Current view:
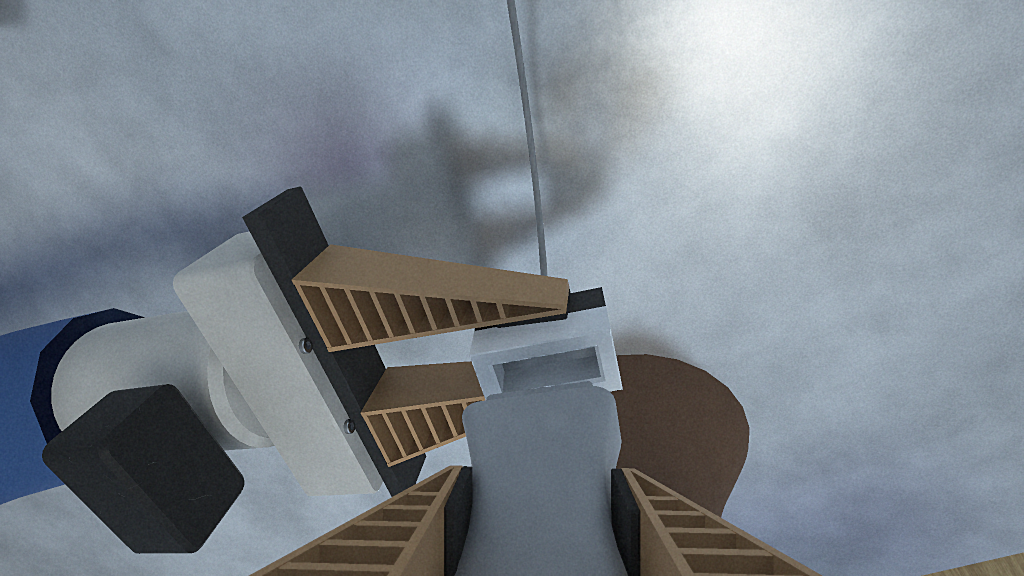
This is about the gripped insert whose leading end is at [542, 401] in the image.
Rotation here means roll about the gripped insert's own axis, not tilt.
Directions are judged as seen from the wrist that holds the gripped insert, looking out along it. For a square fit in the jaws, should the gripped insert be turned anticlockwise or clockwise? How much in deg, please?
Clockwise, 10°

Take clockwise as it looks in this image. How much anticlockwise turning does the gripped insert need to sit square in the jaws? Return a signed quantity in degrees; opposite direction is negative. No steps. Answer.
-10
